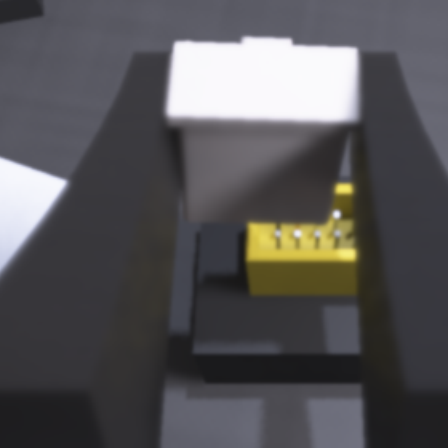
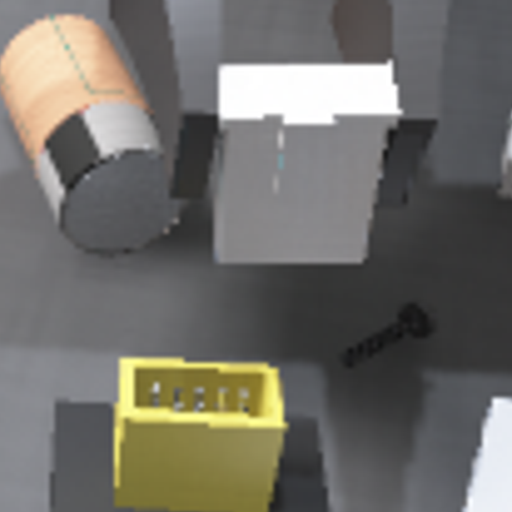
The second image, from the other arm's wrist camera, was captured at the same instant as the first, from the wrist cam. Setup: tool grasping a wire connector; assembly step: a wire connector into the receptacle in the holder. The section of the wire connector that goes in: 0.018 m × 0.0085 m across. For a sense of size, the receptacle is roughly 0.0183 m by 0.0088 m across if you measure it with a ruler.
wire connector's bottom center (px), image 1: [256, 192]
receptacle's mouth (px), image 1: [317, 220]
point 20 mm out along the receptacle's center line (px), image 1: [322, 167]
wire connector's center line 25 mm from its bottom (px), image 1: [265, 80]
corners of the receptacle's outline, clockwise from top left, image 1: [257, 192], [376, 192], [380, 249], [256, 249]
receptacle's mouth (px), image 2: [201, 390]
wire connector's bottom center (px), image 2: [286, 241]
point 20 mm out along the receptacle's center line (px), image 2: [218, 280]
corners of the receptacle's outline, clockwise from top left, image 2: [133, 364], [268, 371], [273, 417], [134, 408]
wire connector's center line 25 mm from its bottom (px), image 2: [305, 89]
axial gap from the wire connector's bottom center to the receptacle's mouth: 2.31 cm
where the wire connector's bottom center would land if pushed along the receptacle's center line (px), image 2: [262, 370]
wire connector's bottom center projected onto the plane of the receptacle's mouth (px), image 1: [261, 251]

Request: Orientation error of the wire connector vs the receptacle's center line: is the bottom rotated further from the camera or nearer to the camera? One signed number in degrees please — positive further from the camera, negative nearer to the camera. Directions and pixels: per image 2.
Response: 6

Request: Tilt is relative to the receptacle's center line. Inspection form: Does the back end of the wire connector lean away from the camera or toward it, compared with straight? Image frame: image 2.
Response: The back end leans 6° toward the camera.

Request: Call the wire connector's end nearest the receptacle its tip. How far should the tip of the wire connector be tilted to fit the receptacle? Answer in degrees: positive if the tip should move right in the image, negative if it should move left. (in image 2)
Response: -3°

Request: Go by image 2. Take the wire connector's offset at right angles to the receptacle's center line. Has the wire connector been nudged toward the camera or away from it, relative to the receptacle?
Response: Away from it

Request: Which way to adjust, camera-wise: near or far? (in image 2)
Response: Near.

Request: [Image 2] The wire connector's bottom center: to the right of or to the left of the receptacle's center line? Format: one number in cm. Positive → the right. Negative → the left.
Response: 0.75

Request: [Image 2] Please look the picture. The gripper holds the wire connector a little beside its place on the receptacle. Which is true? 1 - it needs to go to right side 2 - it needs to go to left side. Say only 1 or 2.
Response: 2

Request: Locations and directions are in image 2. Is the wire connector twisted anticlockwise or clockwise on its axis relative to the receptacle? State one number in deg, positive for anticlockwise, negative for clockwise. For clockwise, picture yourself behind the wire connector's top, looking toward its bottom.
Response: 0

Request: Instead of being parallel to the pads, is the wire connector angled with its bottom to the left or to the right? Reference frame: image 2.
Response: right
